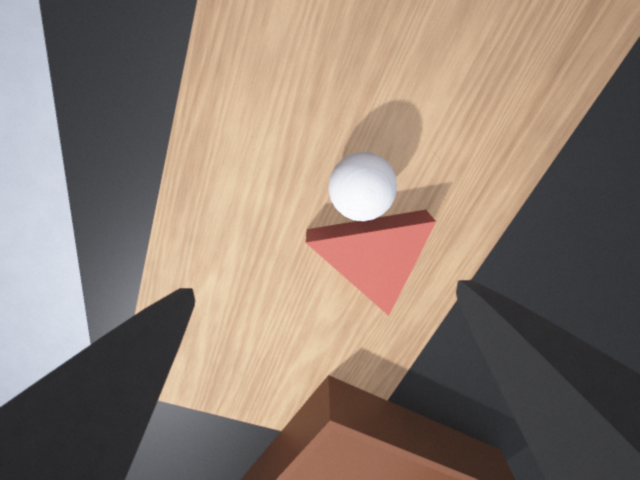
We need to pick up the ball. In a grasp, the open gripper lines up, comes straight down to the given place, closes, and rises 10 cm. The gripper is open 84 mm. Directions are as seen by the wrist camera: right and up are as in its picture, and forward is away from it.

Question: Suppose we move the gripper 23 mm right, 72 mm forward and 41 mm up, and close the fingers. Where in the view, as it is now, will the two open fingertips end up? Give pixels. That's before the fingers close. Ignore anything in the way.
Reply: (287, 196) and (443, 191)

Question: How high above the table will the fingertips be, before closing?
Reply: 32 mm

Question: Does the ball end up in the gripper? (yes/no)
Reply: no

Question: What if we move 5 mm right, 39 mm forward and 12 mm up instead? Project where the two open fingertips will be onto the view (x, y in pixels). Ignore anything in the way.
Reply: (239, 251) and (432, 245)

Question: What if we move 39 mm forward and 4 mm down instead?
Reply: (228, 289) and (419, 283)

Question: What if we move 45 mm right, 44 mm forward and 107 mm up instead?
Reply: (329, 42) and (515, 36)

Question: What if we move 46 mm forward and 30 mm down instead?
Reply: (232, 343) and (415, 338)

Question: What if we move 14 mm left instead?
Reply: (151, 295) and (414, 287)

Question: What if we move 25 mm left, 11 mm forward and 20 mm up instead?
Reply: (136, 233) and (373, 226)

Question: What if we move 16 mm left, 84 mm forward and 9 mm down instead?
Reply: (222, 286) and (369, 282)
